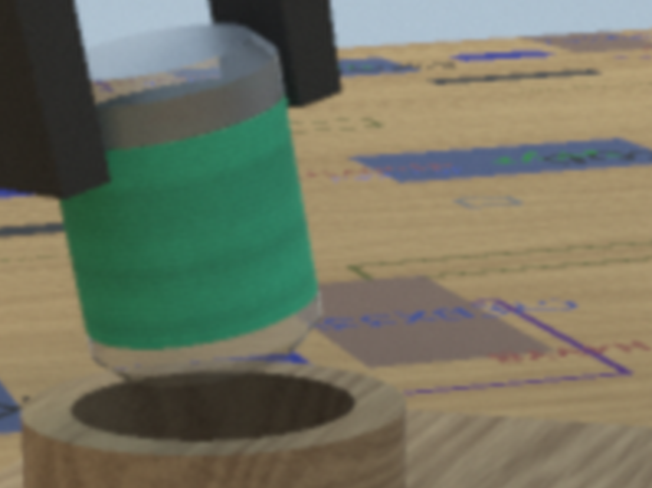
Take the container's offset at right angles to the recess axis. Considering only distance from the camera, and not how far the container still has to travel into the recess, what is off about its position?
It is too far from the camera
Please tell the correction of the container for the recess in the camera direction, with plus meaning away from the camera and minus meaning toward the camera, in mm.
-5 mm
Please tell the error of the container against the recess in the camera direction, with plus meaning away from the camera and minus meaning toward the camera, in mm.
+5 mm
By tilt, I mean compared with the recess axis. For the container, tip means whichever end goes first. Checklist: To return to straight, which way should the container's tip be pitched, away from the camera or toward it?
The tip should be pitched 5.9° toward the camera.
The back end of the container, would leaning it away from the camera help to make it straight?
Yes
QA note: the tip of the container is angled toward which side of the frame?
Right
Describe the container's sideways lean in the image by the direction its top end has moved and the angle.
Left, 8.7°
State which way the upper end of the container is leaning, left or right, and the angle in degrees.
Left, 8.7 degrees
